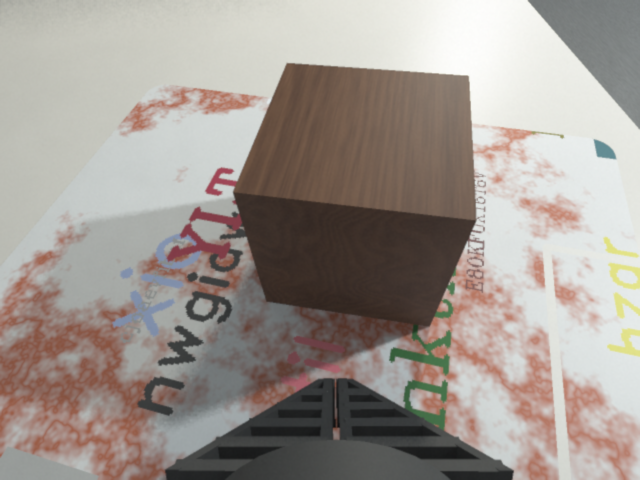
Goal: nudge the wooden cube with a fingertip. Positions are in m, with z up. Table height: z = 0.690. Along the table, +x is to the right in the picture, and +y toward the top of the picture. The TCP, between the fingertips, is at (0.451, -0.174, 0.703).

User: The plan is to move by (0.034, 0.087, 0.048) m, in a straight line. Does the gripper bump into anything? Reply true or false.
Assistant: true
